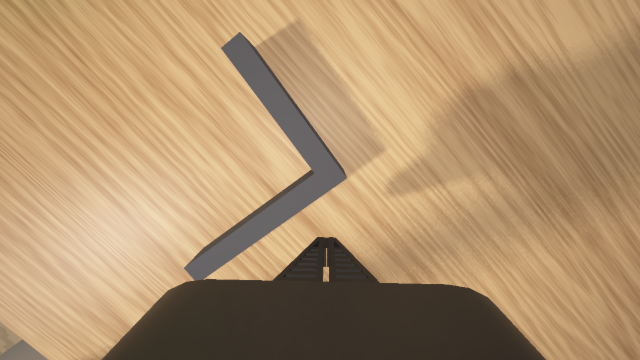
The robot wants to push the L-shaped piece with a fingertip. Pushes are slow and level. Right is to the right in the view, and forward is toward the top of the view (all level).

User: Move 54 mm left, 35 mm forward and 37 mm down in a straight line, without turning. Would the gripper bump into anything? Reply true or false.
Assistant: true

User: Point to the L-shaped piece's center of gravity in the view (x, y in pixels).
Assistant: (273, 173)
